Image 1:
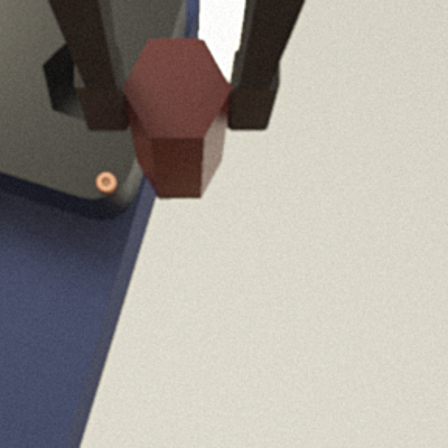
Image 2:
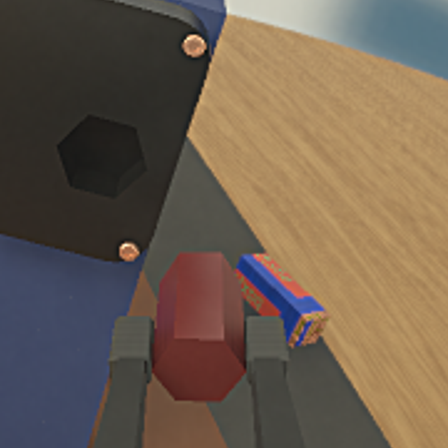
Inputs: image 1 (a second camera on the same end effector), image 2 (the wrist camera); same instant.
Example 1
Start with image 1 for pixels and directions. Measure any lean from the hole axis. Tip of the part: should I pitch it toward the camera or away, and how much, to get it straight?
Toward, 2°
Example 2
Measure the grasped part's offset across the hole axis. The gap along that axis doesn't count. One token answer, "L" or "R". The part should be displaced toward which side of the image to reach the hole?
L
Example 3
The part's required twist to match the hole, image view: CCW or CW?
CW
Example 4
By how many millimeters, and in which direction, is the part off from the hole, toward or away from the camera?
33.3 mm toward the camera
